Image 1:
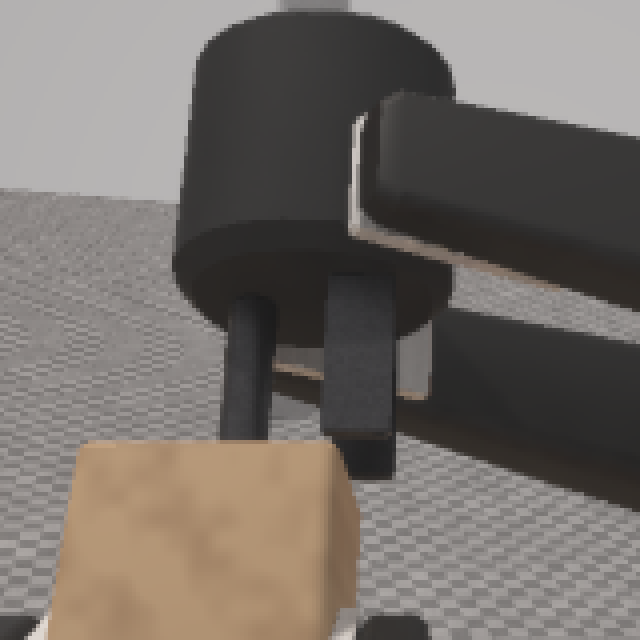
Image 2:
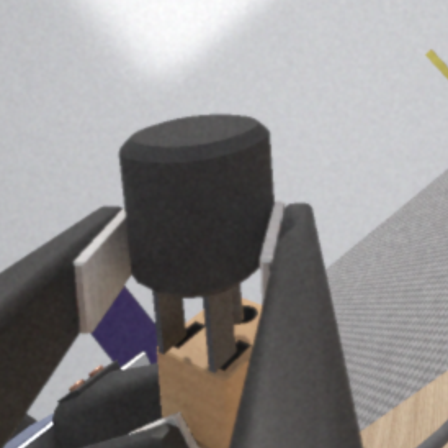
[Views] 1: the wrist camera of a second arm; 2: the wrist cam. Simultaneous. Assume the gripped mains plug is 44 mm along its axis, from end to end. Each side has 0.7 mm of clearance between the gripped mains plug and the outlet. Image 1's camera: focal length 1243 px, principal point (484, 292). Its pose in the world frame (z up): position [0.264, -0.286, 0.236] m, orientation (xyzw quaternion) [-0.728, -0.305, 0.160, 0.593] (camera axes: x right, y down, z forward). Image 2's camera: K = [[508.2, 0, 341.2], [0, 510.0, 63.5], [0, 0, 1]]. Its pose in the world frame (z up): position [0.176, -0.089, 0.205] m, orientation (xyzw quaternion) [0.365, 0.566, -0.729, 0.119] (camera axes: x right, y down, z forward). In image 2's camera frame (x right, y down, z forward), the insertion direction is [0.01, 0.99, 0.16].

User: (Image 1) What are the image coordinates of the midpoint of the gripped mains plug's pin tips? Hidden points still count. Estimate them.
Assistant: (304, 458)
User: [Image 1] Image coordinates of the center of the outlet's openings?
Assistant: (229, 481)
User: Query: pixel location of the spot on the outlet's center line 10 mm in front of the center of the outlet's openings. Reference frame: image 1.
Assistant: (240, 381)
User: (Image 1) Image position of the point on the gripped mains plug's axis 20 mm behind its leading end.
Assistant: (316, 270)
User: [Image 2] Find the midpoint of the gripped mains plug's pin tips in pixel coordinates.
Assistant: (214, 337)
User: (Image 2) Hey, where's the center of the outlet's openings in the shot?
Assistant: (225, 329)
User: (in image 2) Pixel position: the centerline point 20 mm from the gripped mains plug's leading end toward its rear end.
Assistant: (206, 245)
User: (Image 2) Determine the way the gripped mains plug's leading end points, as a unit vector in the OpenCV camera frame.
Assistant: [0.05, 0.99, 0.13]
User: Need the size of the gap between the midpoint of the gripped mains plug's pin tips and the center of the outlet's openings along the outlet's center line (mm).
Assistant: 3.2 mm
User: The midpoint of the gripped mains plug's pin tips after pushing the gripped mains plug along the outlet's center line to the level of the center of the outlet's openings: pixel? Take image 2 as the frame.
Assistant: (215, 351)
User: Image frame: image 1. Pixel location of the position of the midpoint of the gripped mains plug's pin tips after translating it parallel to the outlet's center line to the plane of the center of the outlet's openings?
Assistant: (301, 491)
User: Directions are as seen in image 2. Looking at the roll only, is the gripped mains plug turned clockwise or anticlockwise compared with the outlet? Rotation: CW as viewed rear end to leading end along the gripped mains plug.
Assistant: Anticlockwise
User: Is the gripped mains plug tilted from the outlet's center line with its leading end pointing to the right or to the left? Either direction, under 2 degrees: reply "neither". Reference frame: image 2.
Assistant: neither
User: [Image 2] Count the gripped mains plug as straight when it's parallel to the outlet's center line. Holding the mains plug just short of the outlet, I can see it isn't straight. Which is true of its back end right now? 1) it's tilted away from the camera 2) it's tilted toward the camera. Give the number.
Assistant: 1
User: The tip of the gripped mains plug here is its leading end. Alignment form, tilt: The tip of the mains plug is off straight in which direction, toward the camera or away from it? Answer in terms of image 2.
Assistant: The tip is off straight by 2° toward the camera.
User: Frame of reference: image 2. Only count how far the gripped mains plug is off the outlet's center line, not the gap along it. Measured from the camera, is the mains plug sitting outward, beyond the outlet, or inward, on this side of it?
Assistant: Inward
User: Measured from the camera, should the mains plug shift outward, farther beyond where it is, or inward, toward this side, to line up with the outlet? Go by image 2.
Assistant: Outward
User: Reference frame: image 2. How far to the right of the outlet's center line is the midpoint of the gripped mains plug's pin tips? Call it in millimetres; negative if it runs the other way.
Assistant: -2.4
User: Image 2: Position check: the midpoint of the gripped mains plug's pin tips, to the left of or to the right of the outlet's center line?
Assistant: Left
